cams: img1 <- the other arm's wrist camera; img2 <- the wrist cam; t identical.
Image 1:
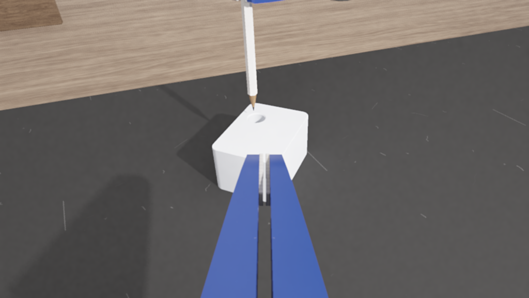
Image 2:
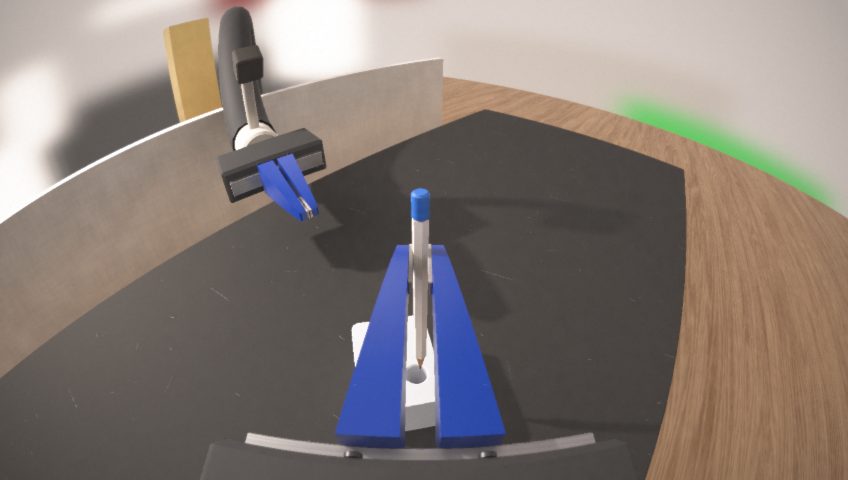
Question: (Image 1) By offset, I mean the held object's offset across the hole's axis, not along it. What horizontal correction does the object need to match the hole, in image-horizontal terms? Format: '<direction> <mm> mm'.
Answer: right 2.0 mm
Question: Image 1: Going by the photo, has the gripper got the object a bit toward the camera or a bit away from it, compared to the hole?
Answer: A bit away from the camera, 1.4 mm.
